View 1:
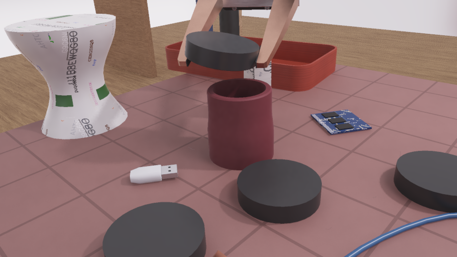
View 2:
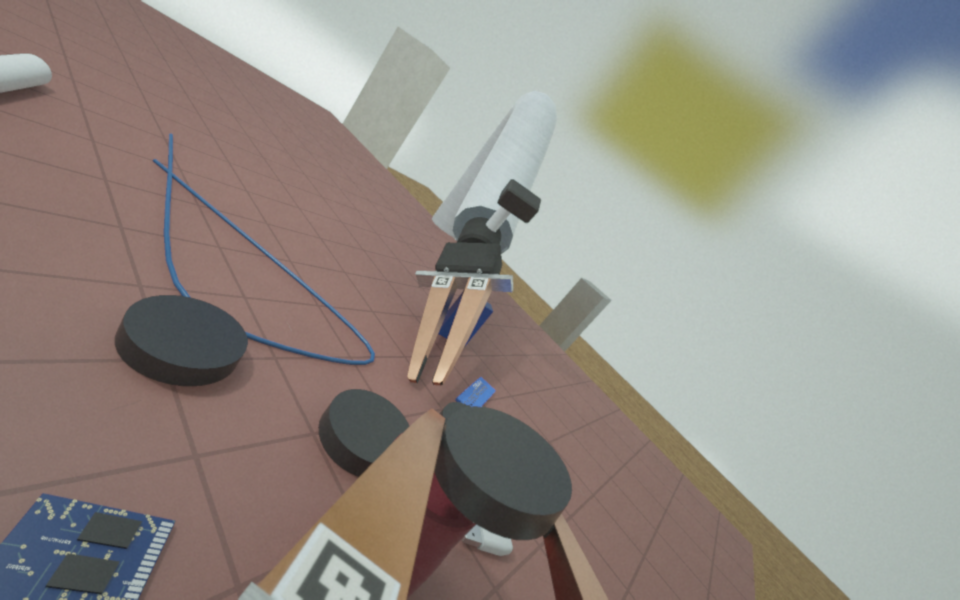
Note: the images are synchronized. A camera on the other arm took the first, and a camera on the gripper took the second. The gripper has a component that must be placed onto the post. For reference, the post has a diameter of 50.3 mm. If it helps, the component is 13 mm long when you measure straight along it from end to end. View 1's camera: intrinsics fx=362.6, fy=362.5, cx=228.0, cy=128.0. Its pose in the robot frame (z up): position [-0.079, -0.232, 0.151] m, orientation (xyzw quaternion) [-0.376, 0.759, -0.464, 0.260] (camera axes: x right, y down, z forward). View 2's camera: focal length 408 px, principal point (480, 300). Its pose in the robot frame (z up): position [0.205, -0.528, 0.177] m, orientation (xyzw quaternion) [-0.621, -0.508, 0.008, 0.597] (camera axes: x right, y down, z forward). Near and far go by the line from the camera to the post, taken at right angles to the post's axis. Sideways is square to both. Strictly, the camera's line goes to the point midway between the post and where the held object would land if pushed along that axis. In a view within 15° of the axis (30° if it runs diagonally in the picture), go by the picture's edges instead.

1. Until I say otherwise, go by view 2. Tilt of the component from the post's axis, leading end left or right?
right
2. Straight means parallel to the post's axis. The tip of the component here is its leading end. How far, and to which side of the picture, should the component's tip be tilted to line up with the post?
11° to the left
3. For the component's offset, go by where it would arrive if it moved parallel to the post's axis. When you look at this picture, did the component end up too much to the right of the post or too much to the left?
right
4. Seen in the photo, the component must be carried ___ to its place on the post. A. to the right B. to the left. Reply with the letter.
B
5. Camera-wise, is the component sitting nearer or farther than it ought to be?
nearer
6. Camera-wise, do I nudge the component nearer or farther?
farther
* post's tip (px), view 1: (239, 88)
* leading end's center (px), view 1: (220, 58)
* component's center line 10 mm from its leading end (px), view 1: (222, 45)
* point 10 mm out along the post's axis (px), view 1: (238, 75)
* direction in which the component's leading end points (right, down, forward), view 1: [-0.15, 0.87, 0.47]
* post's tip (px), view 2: (440, 474)
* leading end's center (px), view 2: (495, 477)
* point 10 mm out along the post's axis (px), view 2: (453, 459)
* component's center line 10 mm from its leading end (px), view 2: (506, 459)
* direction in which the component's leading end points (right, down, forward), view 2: [-0.43, 0.86, 0.28]
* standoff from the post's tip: 21.0 mm
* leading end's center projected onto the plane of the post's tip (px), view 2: (464, 508)
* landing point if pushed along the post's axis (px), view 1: (222, 84)
